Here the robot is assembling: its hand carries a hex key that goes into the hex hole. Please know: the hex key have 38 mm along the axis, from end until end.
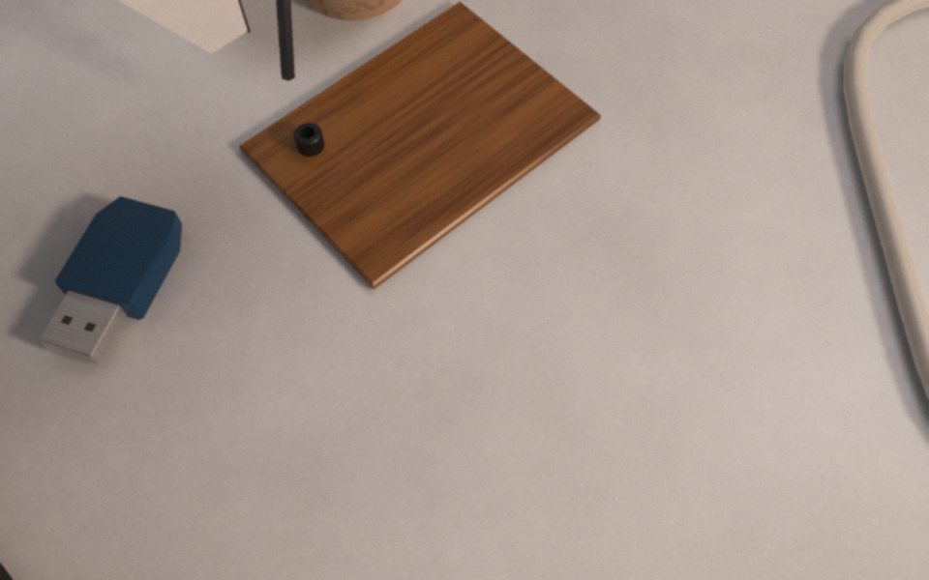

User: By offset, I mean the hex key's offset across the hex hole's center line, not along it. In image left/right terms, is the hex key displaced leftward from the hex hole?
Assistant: Yes
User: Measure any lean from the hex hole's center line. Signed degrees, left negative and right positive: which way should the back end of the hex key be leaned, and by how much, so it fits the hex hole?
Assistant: -9°
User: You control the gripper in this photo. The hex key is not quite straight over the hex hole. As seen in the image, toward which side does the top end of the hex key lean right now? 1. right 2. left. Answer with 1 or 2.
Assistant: 1
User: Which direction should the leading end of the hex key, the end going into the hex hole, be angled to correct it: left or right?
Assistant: right
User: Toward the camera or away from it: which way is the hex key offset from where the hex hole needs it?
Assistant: Toward
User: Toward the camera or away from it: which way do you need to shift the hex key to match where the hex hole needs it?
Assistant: Away
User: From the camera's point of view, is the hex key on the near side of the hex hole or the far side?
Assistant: The near side.
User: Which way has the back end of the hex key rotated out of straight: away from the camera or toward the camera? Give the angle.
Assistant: Away from the camera, 4°
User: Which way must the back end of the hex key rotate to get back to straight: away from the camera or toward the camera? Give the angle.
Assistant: Toward the camera, 4°
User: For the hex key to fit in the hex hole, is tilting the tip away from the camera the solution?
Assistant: Yes
